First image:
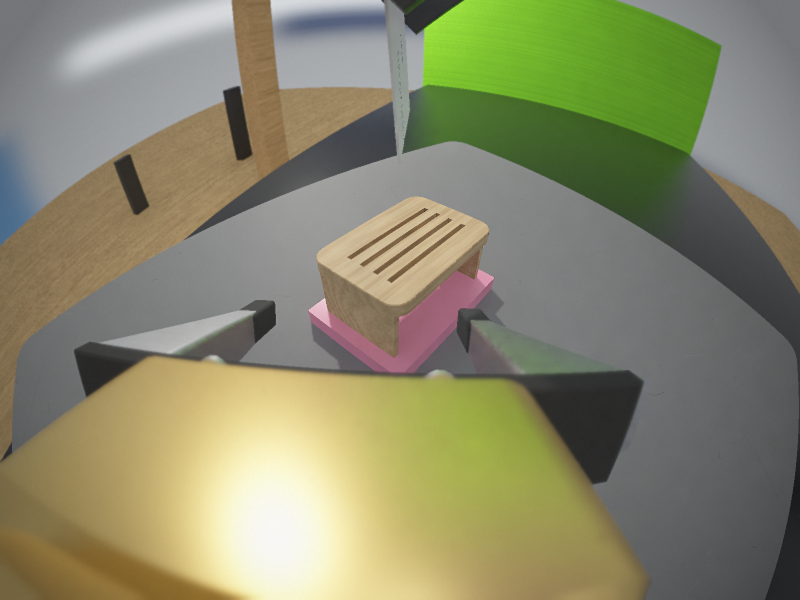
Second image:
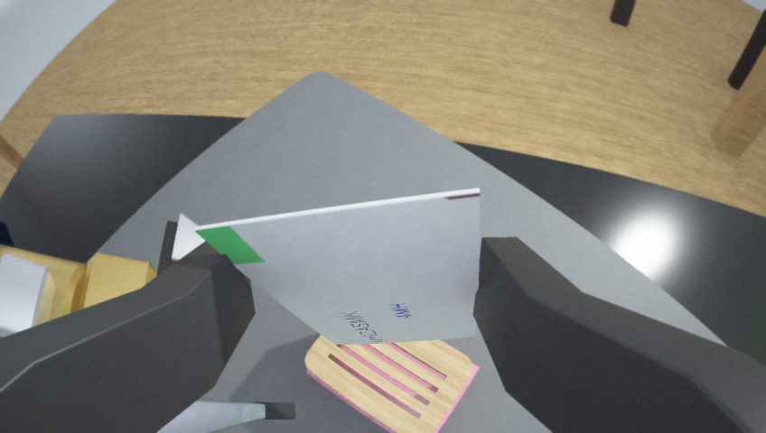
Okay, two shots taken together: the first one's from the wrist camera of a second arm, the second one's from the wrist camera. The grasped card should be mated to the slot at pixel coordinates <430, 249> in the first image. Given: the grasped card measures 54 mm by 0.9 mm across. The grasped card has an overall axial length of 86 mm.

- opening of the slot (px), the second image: (372, 386)

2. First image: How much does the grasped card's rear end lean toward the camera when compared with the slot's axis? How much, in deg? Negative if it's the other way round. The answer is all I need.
8

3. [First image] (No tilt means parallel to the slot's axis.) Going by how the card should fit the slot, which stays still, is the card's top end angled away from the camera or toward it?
The top end is angled 8 degrees toward the camera.
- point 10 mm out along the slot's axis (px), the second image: (370, 384)

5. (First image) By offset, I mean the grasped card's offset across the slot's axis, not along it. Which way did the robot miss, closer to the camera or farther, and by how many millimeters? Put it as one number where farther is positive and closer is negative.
+17.3 mm

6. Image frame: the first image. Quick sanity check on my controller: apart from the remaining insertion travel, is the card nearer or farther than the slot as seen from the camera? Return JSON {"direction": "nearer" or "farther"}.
{"direction": "farther"}

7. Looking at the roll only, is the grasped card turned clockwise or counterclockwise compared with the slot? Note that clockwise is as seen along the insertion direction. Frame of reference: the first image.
counterclockwise

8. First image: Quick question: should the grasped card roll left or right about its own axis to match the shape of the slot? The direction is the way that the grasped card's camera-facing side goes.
left
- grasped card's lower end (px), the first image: (404, 132)
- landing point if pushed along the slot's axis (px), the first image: (403, 226)
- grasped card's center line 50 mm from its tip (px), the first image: (396, 13)
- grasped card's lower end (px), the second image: (403, 341)
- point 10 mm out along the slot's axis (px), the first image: (432, 230)
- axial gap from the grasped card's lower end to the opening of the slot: 47.2 mm

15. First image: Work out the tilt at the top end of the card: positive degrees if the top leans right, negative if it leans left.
-4°

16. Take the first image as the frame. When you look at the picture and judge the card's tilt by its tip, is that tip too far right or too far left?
The tip is too far right.
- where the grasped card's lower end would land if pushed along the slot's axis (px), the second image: (407, 358)

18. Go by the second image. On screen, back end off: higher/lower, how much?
Higher, 4°

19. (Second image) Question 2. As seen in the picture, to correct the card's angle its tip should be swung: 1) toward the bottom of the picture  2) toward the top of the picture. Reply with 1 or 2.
2
